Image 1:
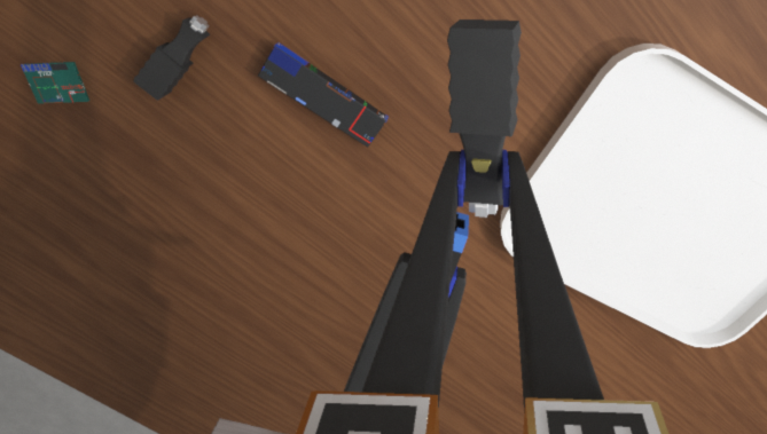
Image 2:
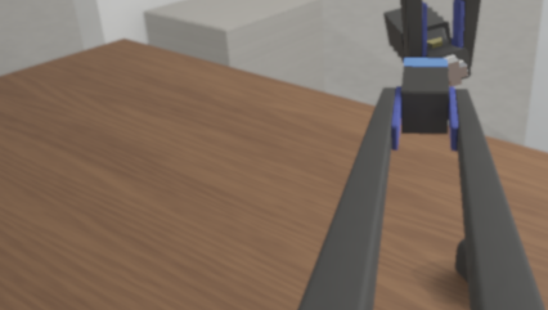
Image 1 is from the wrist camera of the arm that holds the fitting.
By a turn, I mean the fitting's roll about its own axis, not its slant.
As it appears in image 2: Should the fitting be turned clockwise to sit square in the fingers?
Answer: Yes

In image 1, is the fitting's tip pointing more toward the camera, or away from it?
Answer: Away

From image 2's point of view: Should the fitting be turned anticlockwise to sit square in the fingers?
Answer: No
